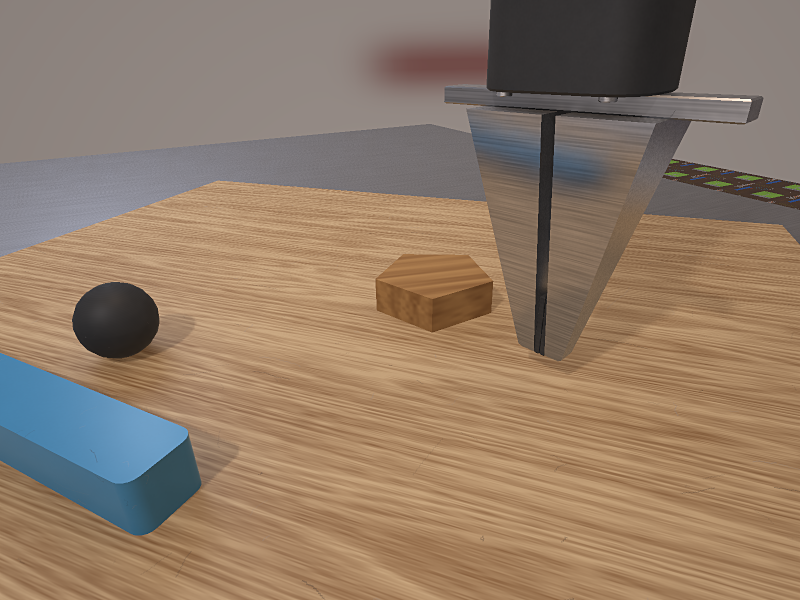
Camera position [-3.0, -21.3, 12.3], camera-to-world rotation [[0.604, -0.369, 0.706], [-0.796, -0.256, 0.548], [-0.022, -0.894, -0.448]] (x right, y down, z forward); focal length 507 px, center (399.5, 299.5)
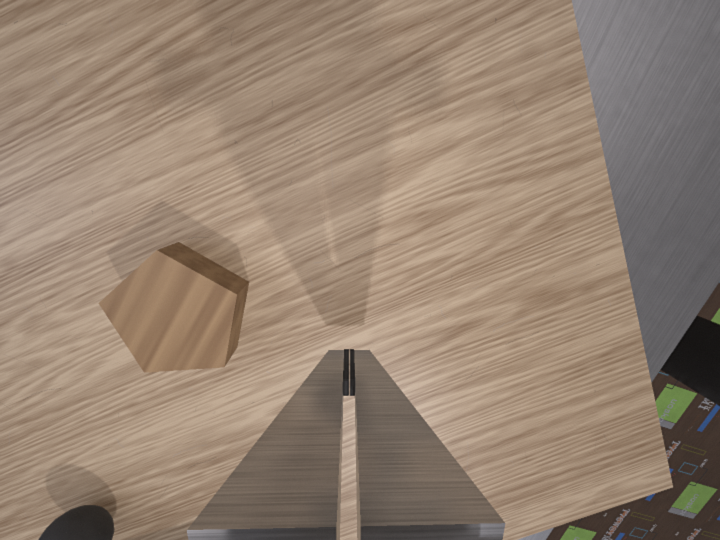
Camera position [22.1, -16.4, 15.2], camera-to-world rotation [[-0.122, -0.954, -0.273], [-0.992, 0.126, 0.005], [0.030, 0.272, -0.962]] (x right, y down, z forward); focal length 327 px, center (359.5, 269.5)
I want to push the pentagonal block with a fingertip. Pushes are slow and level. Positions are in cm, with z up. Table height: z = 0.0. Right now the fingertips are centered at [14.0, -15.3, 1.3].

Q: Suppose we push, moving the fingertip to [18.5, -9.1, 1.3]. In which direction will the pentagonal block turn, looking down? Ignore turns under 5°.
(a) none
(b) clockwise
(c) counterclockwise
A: c
